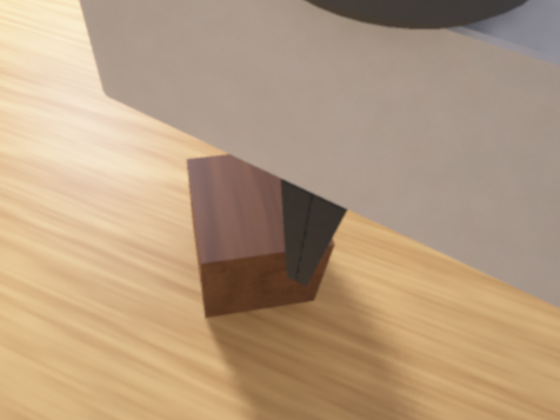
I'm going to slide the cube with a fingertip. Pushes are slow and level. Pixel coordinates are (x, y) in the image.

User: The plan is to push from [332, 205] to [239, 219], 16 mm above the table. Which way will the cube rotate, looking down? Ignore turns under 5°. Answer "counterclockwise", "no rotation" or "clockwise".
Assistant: counterclockwise
